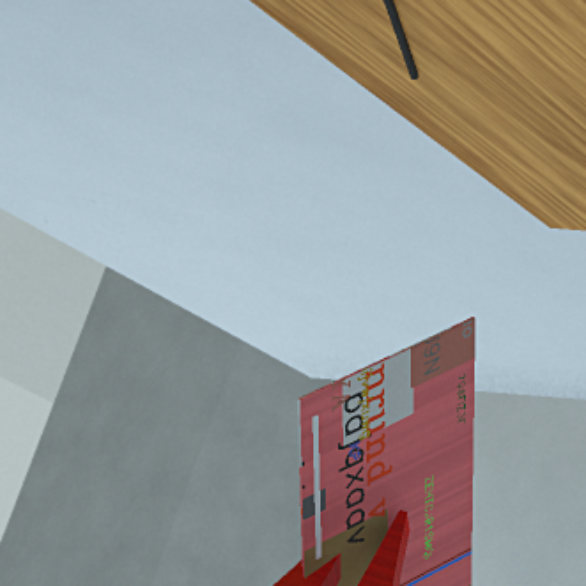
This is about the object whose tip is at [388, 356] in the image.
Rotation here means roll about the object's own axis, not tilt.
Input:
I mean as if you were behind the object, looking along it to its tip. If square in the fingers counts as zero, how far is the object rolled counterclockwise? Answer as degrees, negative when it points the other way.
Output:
25
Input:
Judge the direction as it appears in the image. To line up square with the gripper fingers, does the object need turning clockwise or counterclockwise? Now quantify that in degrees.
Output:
counterclockwise, 25°
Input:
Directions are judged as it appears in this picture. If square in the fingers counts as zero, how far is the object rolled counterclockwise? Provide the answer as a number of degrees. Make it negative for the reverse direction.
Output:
-25
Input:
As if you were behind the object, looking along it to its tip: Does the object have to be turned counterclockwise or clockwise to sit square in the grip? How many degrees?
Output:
clockwise, 25°
